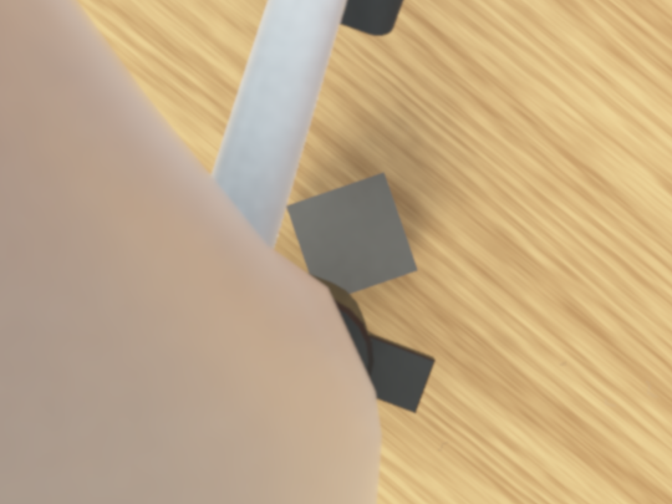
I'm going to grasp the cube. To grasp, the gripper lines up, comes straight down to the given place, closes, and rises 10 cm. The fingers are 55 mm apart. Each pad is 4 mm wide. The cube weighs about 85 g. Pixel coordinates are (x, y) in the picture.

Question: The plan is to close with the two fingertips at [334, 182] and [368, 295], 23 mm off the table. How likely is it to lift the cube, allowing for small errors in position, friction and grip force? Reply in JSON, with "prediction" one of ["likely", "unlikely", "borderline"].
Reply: {"prediction": "likely"}
